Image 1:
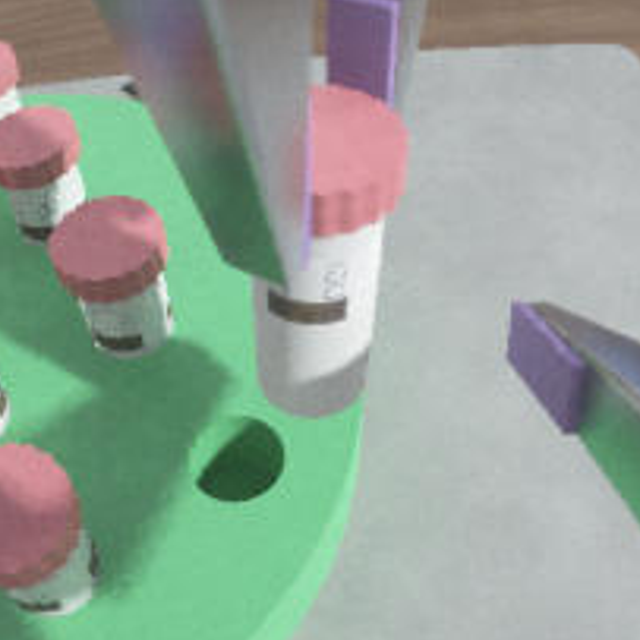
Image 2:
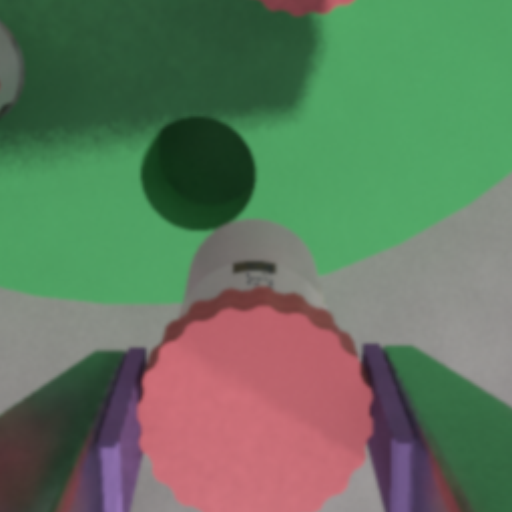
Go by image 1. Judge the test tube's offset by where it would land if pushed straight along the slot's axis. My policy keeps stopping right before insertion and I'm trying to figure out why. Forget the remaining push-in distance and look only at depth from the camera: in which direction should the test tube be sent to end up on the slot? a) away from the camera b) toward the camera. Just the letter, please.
b
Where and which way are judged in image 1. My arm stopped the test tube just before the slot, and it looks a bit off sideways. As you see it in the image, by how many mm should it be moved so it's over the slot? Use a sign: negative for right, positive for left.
+16 mm
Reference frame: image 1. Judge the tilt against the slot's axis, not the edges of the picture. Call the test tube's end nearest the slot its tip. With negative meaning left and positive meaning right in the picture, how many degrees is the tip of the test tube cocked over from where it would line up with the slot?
-1.9°
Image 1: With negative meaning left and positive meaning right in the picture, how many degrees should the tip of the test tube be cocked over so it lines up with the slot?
1.9°
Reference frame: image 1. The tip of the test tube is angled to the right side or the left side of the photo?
It is angled to the left side.
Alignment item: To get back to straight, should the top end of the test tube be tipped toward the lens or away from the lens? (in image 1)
The top end should be tipped 2.5° toward the lens.
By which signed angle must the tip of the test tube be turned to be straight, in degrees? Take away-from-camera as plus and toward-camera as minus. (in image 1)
+2.5°
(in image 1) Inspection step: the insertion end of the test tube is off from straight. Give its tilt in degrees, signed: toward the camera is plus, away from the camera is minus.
2.5°
